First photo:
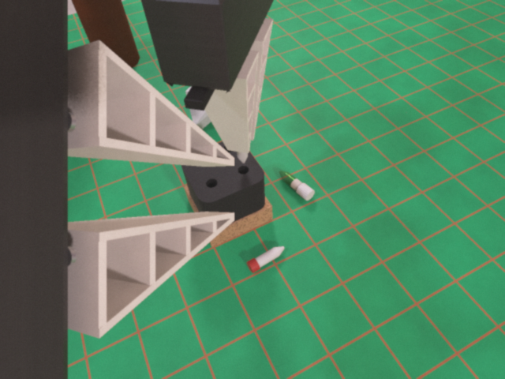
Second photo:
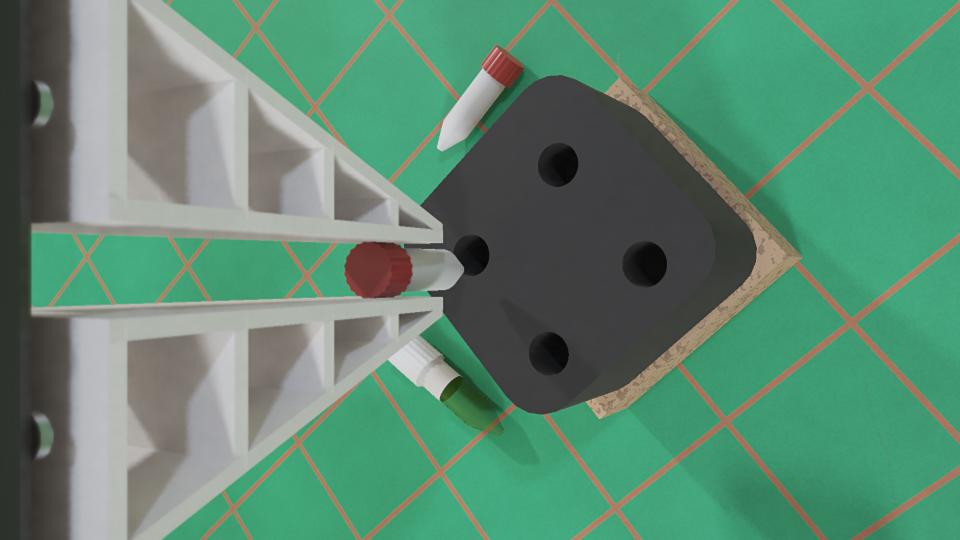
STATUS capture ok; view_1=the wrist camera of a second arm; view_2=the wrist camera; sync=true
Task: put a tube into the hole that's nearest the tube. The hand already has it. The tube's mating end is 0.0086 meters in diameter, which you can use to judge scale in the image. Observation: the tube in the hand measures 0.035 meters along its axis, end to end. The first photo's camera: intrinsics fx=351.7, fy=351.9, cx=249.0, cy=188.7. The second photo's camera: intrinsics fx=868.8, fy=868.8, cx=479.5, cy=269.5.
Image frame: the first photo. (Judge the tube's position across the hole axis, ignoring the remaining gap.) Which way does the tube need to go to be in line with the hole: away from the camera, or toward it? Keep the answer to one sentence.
It needs to go toward the camera.
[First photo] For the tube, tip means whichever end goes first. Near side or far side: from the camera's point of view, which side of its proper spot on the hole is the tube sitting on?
Far side
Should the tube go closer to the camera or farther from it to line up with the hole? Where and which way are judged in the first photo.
Closer
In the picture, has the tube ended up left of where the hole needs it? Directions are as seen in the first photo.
No
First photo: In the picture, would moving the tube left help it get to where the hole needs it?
Yes
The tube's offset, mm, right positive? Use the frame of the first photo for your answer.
0.7 mm
